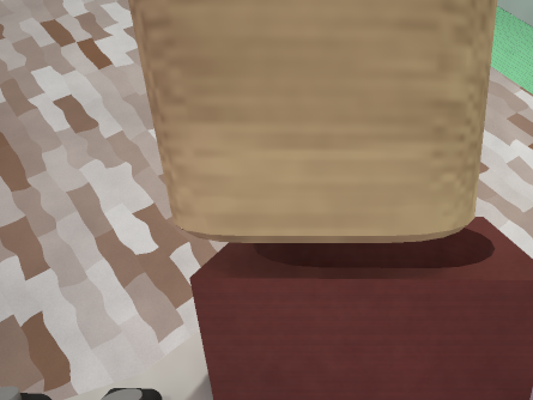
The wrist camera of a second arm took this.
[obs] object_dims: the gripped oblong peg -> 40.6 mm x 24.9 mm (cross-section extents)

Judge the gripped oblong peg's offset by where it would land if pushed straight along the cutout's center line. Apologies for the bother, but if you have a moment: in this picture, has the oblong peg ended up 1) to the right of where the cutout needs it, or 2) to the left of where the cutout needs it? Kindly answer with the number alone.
2

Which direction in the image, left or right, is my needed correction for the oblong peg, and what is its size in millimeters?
Right, 7.2 mm

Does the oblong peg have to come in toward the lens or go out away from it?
out

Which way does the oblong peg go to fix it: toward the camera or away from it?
Away from the camera, 9.8 mm.

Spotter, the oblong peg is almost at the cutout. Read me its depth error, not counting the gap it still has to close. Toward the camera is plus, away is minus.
+9.8 mm
